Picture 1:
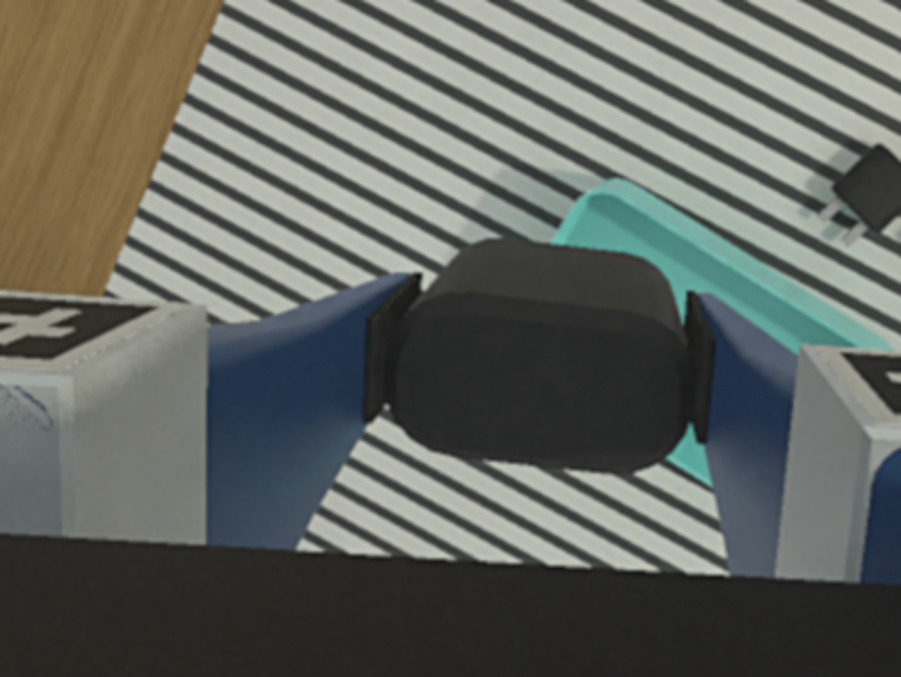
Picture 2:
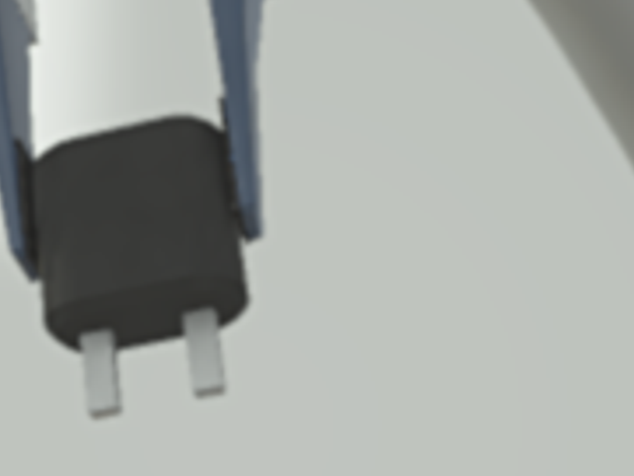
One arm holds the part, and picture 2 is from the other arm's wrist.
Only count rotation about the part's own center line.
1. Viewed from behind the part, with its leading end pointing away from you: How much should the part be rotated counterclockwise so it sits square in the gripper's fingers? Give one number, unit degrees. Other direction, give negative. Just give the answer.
2.9

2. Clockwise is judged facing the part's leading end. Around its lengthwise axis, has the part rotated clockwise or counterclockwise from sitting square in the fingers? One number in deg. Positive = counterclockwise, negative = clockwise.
2.9
